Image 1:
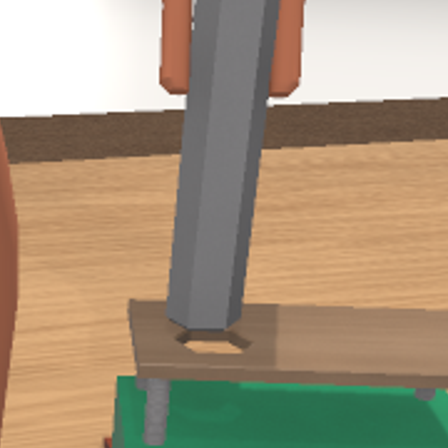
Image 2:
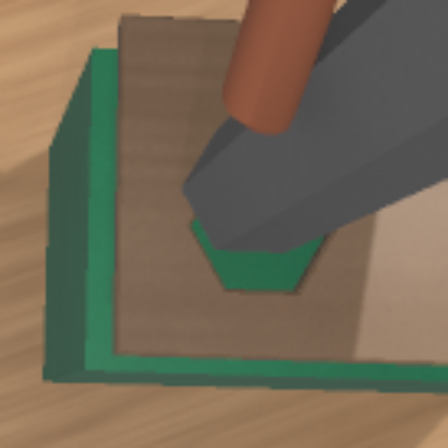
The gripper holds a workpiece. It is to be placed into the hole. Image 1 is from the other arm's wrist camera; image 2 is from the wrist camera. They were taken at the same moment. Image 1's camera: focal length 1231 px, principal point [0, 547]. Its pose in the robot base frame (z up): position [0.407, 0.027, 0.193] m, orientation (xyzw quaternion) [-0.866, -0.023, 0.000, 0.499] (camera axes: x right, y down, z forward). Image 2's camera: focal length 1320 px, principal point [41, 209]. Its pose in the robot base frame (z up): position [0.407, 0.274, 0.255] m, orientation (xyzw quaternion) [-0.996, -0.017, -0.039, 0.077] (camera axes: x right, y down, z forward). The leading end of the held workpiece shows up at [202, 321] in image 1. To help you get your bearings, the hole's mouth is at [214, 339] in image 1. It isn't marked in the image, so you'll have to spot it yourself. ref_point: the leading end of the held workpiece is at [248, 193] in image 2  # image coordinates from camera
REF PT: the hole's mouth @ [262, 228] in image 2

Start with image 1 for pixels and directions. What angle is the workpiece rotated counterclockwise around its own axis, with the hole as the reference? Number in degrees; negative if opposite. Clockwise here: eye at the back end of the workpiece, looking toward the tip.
0
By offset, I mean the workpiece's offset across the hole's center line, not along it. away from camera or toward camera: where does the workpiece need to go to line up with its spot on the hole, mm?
toward camera, 4 mm
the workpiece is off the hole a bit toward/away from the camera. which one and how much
away, 4 mm
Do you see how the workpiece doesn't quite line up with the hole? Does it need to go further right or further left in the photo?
It needs to go further right.
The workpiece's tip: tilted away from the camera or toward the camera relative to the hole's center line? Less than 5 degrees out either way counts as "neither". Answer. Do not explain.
neither
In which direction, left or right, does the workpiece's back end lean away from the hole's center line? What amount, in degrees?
0 degrees
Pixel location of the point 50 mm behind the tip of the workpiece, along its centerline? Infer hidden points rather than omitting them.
[227, 95]
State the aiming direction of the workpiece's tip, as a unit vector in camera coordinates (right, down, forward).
[-0.02, 0.86, 0.50]
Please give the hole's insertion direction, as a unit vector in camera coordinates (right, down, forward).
[-0.02, 0.86, 0.50]
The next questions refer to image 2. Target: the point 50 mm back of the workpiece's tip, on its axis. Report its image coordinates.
[383, 98]
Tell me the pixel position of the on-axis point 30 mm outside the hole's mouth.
[334, 188]
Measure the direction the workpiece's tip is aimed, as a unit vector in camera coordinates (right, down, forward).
[-0.08, 0.15, 0.99]
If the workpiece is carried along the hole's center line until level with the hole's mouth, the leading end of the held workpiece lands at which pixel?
[243, 196]
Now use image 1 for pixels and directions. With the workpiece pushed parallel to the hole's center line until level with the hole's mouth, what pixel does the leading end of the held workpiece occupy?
[201, 333]
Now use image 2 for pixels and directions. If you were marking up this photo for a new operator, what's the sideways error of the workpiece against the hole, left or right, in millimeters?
Left, 2 mm
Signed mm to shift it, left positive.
-2 mm
